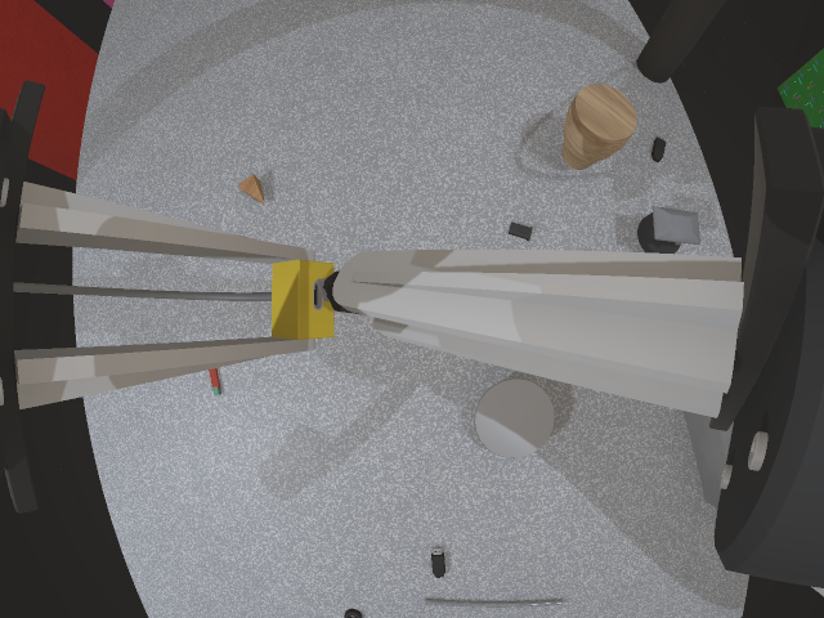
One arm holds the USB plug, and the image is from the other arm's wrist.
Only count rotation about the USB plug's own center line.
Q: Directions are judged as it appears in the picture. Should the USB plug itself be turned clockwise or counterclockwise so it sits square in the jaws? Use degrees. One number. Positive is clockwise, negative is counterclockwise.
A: -31
